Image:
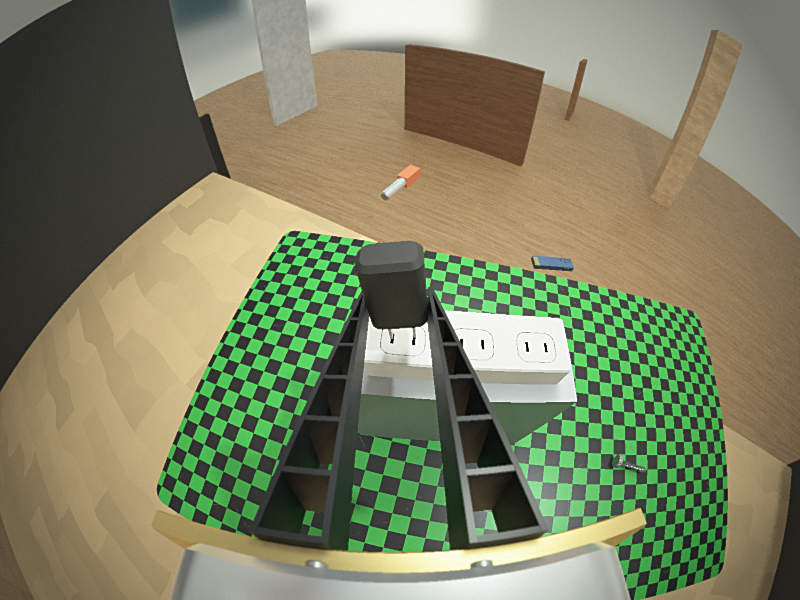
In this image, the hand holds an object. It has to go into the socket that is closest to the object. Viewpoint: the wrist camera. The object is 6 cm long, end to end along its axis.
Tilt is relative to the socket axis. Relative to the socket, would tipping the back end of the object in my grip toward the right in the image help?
Yes
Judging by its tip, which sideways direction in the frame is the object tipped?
Right
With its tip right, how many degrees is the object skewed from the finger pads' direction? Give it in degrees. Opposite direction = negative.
6
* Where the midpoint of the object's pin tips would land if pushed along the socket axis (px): [402, 343]
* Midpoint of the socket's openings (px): [403, 339]
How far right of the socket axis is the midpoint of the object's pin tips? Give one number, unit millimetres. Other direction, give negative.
-0.1
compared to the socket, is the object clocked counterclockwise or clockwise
counterclockwise
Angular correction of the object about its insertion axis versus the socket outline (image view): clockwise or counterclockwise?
clockwise
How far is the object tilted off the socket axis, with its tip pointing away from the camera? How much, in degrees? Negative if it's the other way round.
-3
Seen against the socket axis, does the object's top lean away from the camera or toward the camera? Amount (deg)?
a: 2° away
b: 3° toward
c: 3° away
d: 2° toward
c
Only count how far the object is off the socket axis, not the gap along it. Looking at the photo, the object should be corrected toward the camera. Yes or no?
No
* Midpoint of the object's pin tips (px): [403, 333]
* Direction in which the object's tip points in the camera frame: [0.11, 0.63, 0.77]
